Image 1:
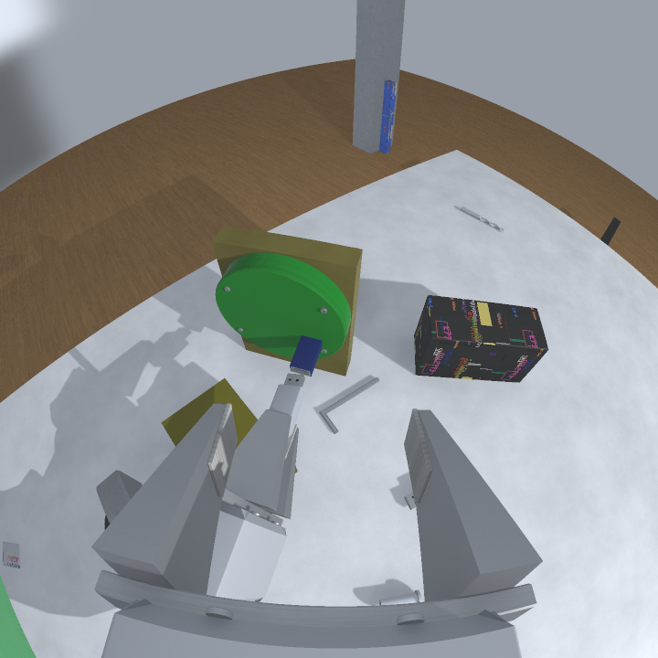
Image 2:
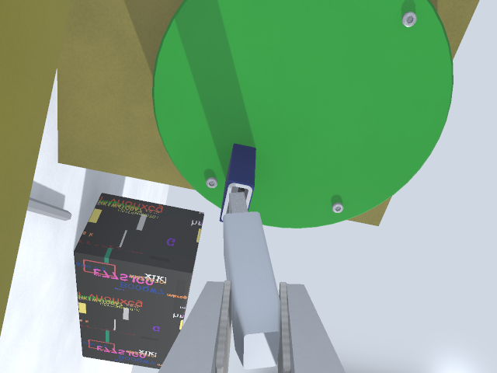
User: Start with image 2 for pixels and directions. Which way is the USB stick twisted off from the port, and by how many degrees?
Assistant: Counterclockwise, 11.3°
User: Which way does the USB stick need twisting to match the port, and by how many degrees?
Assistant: Clockwise, 11.3°
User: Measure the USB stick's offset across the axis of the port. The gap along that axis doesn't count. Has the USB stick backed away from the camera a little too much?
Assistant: No
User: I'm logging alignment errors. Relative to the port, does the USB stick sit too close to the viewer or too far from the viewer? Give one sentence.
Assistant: It sits too close to the viewer.
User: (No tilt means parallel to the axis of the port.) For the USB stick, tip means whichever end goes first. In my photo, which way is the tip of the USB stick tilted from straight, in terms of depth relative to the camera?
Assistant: Toward the camera
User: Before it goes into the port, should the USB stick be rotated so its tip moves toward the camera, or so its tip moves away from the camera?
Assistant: It should be rotated so its tip moves away from the camera.
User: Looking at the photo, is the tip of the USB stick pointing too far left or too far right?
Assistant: It's pointing too far left.
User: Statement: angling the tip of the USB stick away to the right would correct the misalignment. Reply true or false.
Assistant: true
